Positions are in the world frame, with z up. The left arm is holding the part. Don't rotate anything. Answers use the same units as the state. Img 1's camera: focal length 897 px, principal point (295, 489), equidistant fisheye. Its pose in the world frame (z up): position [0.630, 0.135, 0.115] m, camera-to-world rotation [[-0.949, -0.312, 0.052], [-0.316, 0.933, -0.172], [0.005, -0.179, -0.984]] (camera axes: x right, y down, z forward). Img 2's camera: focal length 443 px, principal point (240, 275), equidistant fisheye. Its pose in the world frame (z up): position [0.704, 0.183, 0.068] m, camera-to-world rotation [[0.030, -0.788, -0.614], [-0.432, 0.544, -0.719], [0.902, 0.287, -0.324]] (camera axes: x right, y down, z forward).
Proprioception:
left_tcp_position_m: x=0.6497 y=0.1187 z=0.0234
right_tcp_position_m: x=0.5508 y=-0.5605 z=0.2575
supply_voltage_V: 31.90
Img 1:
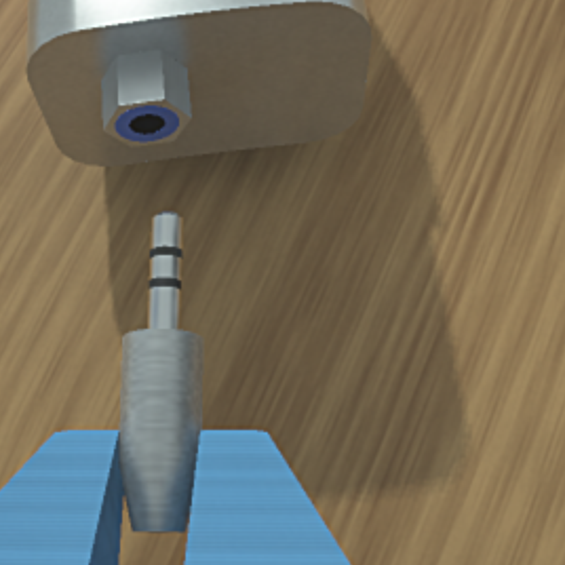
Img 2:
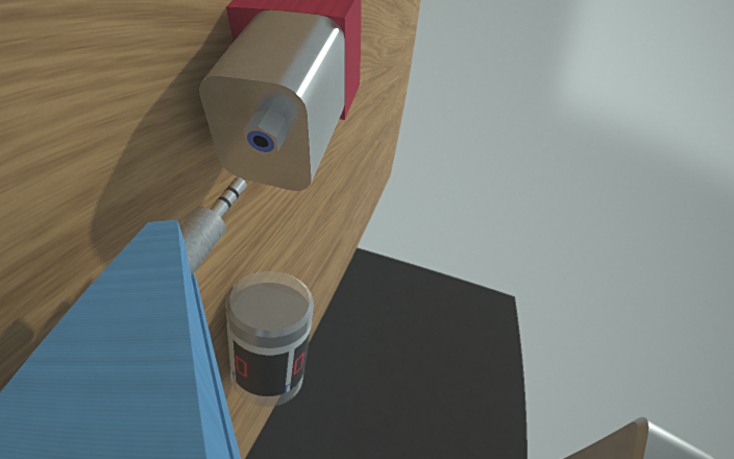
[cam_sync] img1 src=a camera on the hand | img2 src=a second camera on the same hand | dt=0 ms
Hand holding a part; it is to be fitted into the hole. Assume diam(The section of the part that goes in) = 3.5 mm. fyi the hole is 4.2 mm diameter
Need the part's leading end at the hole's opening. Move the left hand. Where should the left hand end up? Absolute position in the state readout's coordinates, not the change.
x=0.6565 y=0.1080 z=0.0234

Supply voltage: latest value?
31.90 V
